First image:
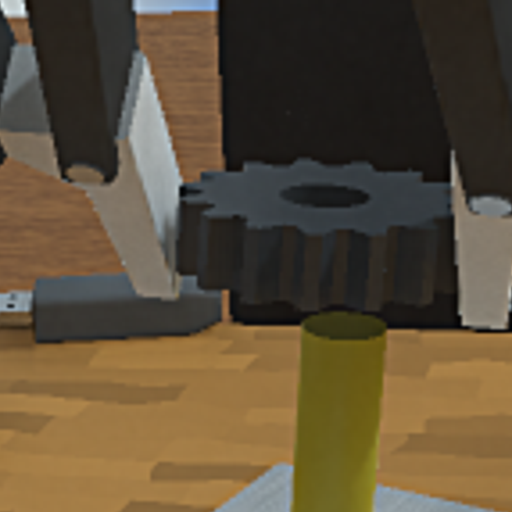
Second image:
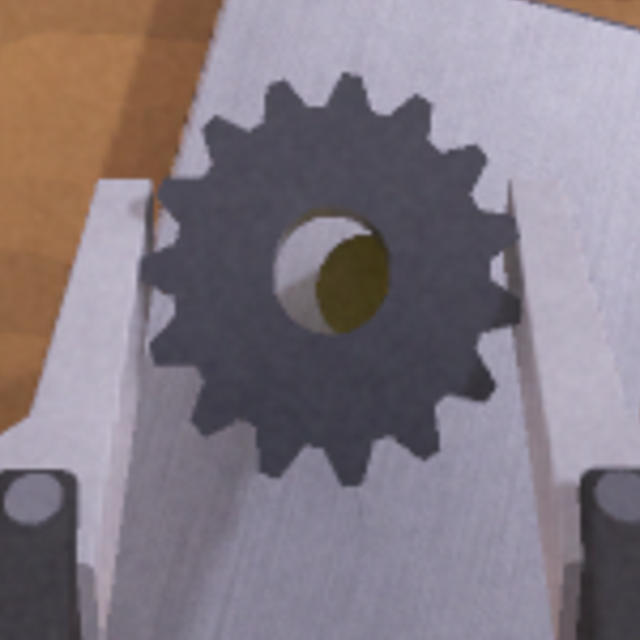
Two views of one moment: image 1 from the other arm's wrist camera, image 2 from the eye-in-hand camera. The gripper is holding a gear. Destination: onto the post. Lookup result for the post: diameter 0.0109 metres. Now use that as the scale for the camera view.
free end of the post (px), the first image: (344, 326)
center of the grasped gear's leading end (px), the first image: (319, 269)
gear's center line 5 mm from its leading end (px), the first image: (322, 231)
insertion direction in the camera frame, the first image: [0.03, 0.91, 0.42]
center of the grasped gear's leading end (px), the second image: (331, 276)
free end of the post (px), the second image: (367, 288)
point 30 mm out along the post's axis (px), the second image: (374, 282)
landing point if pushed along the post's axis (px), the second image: (331, 278)
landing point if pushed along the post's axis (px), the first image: (315, 320)
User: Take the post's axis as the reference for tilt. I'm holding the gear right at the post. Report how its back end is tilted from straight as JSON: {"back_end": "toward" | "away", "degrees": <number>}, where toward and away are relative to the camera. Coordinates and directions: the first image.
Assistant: {"back_end": "away", "degrees": 2}
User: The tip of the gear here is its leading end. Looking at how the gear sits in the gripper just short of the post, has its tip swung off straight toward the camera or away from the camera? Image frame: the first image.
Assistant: Its tip has swung 2° toward the camera.
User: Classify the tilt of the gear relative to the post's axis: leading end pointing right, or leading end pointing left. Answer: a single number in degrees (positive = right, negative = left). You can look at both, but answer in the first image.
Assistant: -1
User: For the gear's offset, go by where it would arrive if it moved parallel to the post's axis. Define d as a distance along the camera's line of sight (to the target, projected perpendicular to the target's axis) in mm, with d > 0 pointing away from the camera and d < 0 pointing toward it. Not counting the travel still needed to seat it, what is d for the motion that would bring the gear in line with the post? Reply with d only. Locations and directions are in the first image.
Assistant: -1.6
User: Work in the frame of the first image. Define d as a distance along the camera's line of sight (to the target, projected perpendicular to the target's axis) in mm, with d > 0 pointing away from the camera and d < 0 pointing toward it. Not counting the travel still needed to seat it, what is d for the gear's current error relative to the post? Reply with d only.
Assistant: 1.6
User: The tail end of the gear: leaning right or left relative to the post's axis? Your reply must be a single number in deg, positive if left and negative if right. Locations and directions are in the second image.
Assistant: 0
